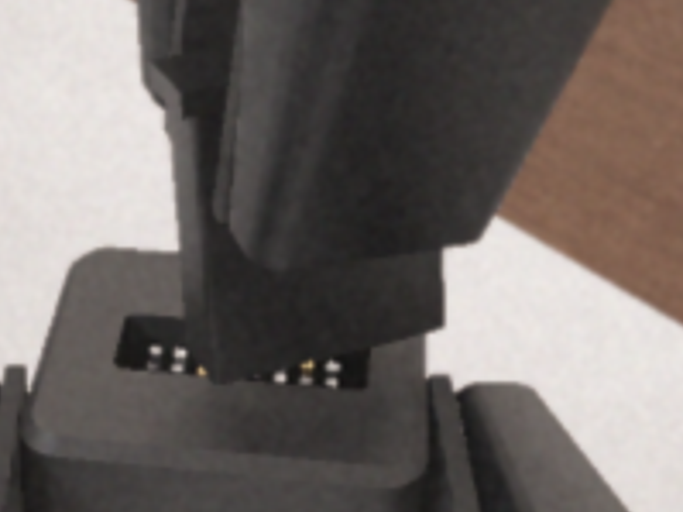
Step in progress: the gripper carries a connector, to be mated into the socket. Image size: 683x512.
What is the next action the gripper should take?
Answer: Tilt the connector's back end 5 degrees right and 7 degrees towards the camera, pivoting on its leading end. Turn it 26 degrees clockwise, as seen from its back end. Shift the connector 6 mm left and 2 mm away from the camera. Then slide it straight in.

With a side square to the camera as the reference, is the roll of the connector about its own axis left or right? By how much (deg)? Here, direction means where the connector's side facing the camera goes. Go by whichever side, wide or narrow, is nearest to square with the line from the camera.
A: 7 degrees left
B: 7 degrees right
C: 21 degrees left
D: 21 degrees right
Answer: D

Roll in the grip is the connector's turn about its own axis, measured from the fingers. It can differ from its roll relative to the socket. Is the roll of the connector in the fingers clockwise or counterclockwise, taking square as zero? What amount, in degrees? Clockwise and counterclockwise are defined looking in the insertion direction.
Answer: 0 degrees

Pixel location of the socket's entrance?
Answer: (242, 350)

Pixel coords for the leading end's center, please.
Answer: (316, 339)

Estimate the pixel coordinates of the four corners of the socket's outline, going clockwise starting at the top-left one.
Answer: (125, 312), (370, 333), (368, 391), (111, 368)

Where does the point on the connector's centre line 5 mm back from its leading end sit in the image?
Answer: (313, 280)

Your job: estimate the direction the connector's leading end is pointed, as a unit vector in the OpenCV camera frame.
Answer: [0.08, 0.94, 0.33]

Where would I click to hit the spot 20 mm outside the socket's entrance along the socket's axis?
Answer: (248, 129)

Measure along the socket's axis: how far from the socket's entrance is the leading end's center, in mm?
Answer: 3 mm

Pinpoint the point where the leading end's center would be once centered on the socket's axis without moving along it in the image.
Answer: (243, 320)

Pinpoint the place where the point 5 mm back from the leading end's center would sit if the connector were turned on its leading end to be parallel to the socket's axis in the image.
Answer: (319, 285)
